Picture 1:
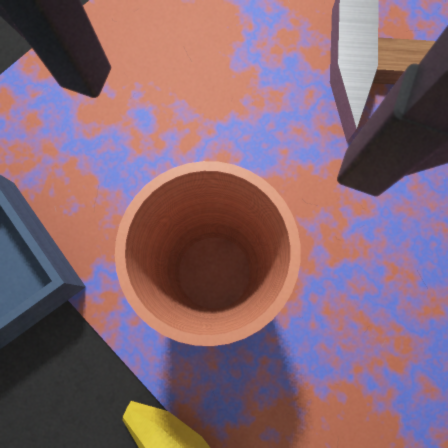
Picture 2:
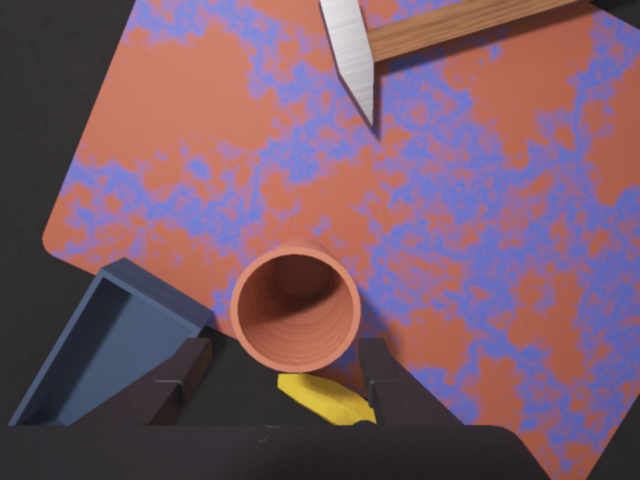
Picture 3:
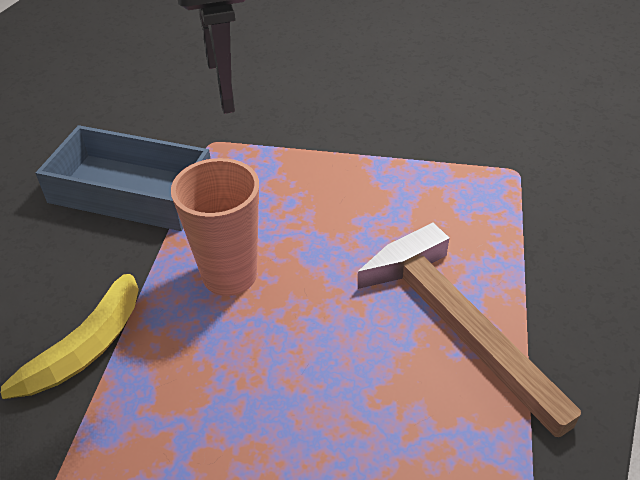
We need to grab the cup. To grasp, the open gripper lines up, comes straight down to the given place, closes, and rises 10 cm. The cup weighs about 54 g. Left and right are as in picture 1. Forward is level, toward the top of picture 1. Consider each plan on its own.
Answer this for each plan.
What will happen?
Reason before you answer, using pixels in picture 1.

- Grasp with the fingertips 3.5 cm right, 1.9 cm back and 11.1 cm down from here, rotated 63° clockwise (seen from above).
Open fingertips: (302, 220) and (319, 333)
Their height above the table: 6.8 cm
Way in: clear.
Between the pads: nothing. They close 0.5 cm to the side of it.
Answer: The fingers miss it, and close on air.

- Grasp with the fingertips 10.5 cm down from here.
Open fingertips: (170, 207) and (277, 245)
Their height above the table: 7.4 cm
Way in: a finger hits the cup at (299, 251).
Answer: A finger hits the cup on the way in.

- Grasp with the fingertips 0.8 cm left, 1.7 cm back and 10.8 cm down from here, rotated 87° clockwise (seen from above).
Open fingertips: (186, 325) and (221, 217)
Their height above the table: 7.0 cm
Way in: a finger hits the cup at (170, 327).
Answer: A finger hits the cup on the way in.
